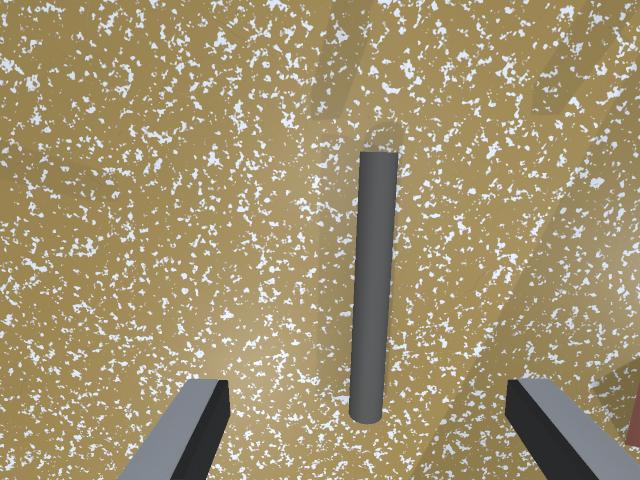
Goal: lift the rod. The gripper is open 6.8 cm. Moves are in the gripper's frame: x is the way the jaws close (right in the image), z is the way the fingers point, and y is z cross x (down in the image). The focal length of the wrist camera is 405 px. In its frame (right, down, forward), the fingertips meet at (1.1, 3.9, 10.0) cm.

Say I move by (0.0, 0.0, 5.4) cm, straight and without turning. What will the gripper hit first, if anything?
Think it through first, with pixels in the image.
Path of the gripper's tip: (366, 396) to (354, 312)
Height above the table: 9.8 cm to 4.4 cm
Nothing is in the way.
Answer: Nothing

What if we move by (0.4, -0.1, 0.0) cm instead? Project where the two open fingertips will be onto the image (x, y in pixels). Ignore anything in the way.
(245, 393) and (521, 393)

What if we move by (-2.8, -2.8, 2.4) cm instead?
(149, 266) and (381, 263)

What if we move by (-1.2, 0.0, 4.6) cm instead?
(228, 321) and (417, 320)

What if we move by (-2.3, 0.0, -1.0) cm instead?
(119, 422) and (419, 422)

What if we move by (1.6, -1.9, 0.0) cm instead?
(293, 325) and (583, 324)

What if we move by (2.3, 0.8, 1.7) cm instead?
(322, 387) and (558, 387)

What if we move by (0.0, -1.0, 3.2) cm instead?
(252, 309) and (464, 308)
